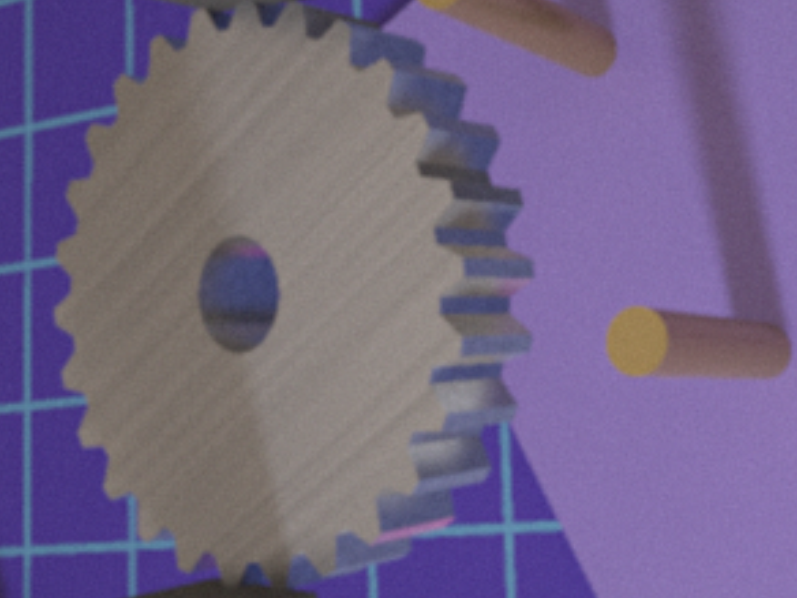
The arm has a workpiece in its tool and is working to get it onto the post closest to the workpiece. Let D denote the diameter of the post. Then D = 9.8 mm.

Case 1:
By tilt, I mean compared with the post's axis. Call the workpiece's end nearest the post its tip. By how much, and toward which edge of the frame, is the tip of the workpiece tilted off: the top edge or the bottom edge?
5° toward the top edge

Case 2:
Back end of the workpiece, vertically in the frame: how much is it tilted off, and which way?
5°, down

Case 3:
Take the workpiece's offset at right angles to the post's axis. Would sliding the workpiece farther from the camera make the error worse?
No

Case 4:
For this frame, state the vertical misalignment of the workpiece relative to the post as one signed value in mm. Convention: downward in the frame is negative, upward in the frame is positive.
+2.0 mm

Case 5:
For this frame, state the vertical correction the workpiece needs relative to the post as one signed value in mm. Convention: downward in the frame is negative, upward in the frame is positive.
-2.0 mm

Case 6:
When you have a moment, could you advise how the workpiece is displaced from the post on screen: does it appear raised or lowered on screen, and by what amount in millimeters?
Raised, 2.0 mm

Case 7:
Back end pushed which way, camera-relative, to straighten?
Toward the camera.
